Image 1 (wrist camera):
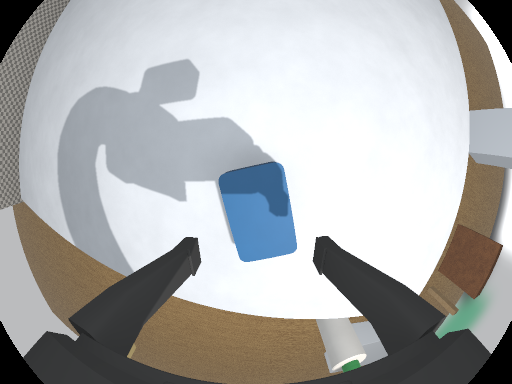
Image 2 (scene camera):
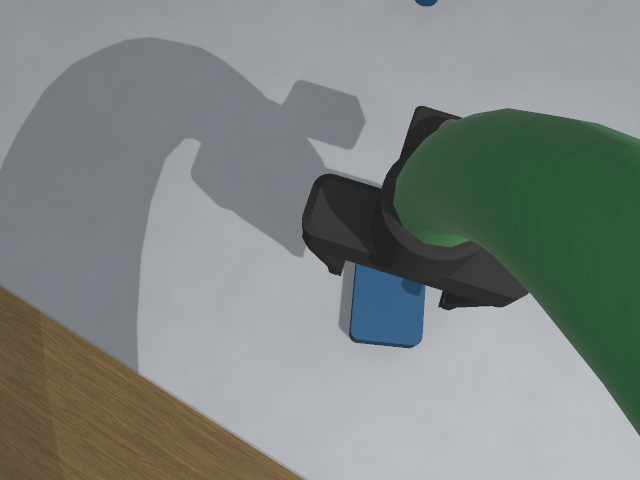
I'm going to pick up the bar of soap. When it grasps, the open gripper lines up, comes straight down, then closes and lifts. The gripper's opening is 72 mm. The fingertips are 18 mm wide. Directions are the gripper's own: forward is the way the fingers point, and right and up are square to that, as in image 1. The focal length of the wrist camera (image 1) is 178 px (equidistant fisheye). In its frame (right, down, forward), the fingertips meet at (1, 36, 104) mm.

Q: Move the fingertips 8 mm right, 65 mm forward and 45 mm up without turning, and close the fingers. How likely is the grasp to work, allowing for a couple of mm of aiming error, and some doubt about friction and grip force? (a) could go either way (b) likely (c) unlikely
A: c

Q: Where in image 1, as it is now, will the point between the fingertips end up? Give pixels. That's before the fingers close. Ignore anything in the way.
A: (265, 169)

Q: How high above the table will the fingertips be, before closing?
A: 11 mm

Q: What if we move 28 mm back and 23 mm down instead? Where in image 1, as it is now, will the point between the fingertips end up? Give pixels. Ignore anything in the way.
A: (257, 311)

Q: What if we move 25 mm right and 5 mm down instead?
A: (296, 257)

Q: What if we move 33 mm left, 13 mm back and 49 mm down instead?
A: (210, 315)

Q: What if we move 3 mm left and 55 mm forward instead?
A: (253, 220)

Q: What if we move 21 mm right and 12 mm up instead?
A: (292, 234)

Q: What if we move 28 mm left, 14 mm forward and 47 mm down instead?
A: (223, 290)

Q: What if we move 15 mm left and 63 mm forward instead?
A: (240, 217)

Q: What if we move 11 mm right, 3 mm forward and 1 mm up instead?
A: (274, 247)
